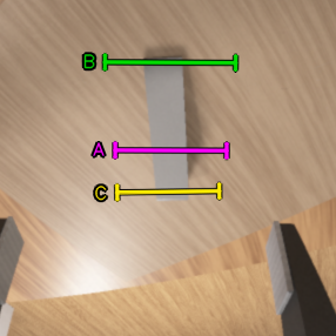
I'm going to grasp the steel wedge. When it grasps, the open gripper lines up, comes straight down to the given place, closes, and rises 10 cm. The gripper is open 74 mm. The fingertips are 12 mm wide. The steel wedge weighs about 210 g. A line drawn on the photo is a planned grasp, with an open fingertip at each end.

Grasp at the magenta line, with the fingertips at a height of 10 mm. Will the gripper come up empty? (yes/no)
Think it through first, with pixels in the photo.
Open fingertips: (115, 150) and (226, 150)
Way in: clear.
The fingers overlap it by 5 mm from their tips.
Width at the pads: 22 mm
Once gripped, the pads press on it head-on.
Weight: about 210 g
Center of mass: (169, 147), 1 mm horizontally from the middle of where it's gripped
The pads can hold that.
Answer: no
